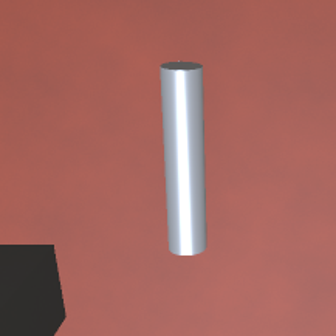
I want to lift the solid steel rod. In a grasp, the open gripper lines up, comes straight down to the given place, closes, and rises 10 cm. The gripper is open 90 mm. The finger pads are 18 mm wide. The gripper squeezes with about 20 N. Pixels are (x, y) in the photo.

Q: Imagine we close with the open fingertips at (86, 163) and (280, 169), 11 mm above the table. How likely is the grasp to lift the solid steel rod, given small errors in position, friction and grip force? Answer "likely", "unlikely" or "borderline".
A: borderline
